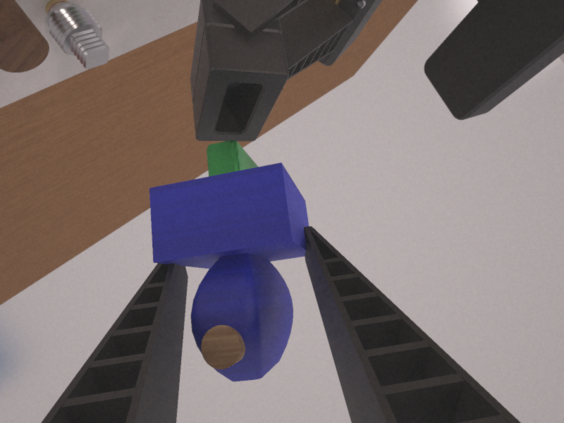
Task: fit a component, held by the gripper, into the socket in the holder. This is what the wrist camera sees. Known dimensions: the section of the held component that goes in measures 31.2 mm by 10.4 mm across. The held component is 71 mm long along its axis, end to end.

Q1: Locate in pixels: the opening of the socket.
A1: [237, 112]

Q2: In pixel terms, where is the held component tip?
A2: [235, 157]

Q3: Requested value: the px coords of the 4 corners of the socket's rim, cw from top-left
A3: [229, 83], [264, 85], [243, 134], [214, 133]

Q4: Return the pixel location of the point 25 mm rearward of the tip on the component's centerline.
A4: [242, 226]

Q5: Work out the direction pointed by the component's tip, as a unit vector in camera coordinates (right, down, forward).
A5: [-0.13, -0.97, 0.22]

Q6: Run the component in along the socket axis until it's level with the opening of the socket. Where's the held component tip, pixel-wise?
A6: [230, 120]

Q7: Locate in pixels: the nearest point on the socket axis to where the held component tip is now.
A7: [242, 150]

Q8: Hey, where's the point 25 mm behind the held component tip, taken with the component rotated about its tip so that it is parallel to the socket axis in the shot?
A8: [243, 225]

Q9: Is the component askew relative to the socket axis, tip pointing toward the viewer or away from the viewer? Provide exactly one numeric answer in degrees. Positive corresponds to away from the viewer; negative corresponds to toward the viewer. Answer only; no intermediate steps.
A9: -2

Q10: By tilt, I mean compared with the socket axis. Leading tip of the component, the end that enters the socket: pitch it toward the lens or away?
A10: Away

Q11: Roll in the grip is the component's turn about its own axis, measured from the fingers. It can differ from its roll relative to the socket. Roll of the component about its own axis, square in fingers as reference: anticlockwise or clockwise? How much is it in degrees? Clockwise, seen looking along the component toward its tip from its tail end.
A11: anticlockwise, 15 degrees

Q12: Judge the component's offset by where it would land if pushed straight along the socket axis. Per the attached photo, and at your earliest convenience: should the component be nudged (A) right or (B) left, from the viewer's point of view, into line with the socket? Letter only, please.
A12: A

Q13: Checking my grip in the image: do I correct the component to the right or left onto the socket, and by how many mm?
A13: Right, 2.7 mm

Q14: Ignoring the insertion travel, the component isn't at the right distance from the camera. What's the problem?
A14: It's too far from the camera.

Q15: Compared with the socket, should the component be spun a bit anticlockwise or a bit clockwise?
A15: clockwise

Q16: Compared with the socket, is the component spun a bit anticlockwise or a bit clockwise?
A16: anticlockwise

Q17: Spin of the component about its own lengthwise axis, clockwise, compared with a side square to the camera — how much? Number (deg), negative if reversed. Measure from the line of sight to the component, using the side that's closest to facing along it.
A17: -16
